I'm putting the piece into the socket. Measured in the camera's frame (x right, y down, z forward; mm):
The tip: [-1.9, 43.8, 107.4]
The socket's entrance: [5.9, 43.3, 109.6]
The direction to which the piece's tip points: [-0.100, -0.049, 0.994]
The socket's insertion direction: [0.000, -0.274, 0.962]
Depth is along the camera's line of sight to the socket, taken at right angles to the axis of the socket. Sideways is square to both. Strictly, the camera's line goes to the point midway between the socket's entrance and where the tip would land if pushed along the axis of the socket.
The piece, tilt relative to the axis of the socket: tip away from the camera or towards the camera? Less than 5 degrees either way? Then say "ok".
Away

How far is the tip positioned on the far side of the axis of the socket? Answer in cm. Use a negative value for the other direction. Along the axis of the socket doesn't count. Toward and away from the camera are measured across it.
0.0

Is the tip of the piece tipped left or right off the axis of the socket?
Left

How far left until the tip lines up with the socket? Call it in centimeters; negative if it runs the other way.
-0.8
